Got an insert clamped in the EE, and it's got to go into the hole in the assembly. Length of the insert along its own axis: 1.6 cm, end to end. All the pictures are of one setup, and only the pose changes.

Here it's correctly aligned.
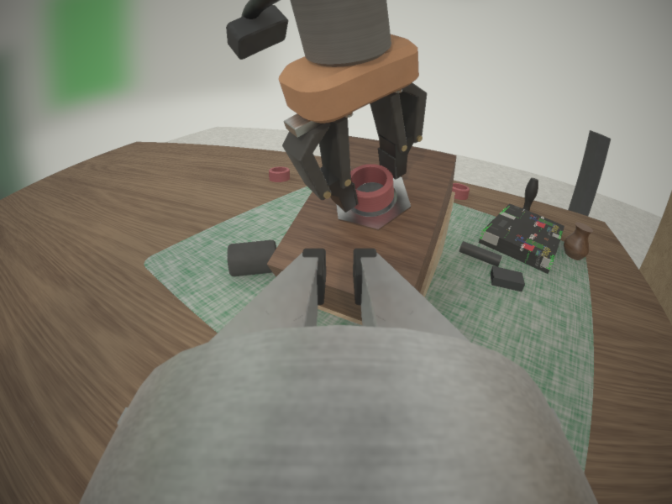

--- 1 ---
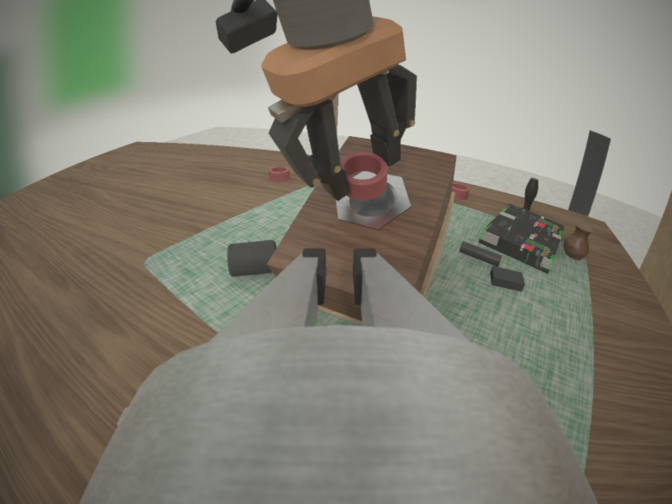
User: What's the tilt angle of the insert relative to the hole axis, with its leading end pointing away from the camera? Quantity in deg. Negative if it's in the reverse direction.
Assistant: 0
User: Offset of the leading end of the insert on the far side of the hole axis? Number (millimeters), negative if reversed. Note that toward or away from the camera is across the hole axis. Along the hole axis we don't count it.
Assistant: +3
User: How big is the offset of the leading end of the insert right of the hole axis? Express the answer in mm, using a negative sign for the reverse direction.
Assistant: -4
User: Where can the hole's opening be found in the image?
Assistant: (371, 196)
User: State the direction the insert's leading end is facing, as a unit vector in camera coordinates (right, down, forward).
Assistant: [0.09, 0.54, 0.83]

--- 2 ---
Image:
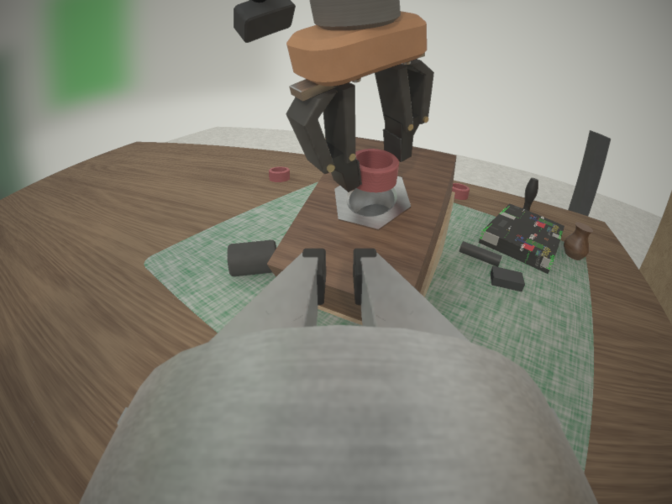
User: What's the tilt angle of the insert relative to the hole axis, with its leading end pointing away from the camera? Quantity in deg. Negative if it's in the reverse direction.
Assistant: -11
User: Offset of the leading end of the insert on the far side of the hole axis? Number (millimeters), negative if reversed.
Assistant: +1
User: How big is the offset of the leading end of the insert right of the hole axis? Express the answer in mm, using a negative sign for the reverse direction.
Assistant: +3
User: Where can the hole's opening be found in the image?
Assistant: (371, 196)
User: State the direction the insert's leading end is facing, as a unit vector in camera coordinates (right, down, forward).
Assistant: [0.00, 0.70, 0.71]

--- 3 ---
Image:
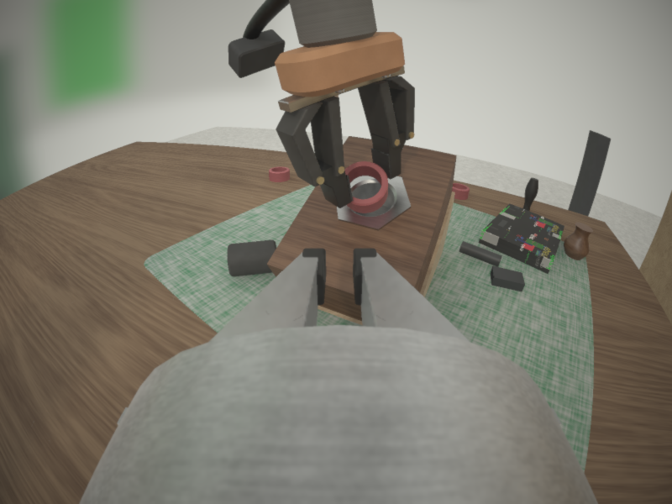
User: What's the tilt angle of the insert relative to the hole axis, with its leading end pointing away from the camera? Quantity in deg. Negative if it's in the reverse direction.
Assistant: +20
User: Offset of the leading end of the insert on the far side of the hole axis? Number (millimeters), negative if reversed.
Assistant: 0
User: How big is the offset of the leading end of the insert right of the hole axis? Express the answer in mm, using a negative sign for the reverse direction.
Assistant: -4
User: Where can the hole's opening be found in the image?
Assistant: (371, 196)
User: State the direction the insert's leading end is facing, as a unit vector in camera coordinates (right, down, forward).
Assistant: [0.15, 0.22, 0.97]

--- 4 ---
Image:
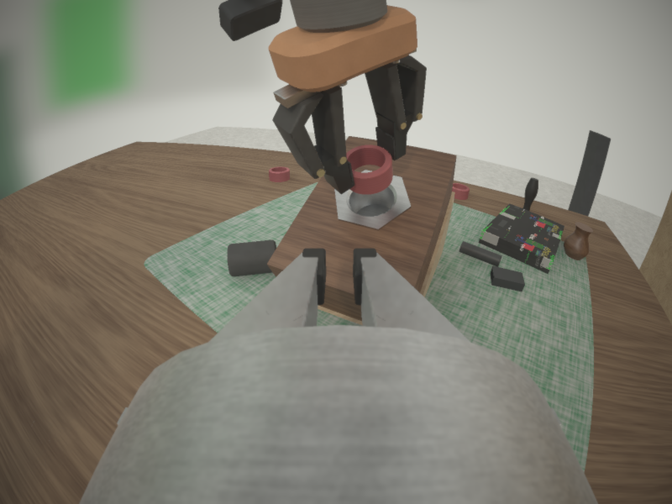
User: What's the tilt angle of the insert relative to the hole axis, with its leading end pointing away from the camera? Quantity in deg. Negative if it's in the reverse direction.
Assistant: 0
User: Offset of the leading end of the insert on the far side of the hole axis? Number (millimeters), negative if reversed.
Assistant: 0
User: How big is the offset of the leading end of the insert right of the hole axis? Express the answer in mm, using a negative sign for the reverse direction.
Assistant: 0
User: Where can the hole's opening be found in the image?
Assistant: (371, 196)
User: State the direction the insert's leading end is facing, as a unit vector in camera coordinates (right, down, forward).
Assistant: [0.17, 0.54, 0.82]

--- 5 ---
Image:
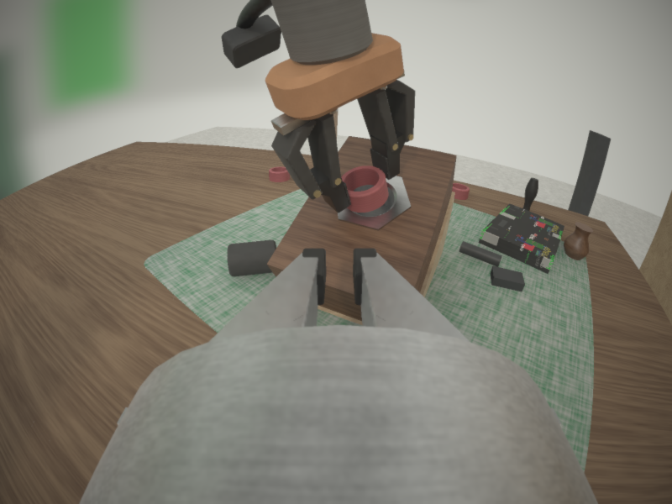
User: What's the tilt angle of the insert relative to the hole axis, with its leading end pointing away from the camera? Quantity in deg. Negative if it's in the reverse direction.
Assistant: -6
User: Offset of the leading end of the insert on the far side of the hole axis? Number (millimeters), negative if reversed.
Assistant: -1
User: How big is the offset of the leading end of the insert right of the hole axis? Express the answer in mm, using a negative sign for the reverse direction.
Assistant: -4
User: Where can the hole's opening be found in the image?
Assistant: (371, 196)
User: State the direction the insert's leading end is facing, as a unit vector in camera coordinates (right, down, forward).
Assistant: [0.25, 0.61, 0.75]

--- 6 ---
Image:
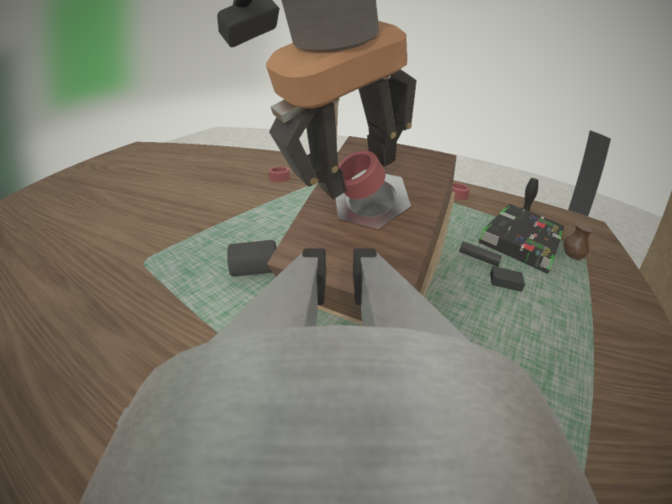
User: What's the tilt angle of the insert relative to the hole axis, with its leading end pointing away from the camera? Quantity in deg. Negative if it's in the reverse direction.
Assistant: -3
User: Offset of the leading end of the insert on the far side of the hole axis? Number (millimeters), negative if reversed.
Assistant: +6
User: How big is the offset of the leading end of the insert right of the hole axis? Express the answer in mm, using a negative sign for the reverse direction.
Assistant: -4
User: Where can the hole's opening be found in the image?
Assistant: (371, 196)
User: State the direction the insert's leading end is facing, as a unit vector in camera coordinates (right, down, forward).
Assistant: [0.48, 0.51, 0.72]

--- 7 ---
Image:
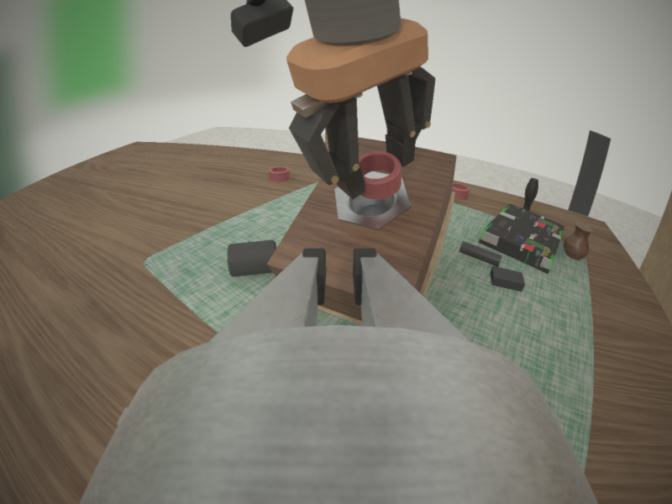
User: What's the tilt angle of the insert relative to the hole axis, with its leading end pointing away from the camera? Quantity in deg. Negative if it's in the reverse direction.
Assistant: 0
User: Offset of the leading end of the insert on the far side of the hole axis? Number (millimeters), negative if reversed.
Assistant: +3
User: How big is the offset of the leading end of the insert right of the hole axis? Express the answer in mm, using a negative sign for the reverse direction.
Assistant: +6
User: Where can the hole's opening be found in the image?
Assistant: (371, 196)
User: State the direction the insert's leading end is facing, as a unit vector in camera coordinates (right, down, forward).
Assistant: [0.18, 0.54, 0.82]
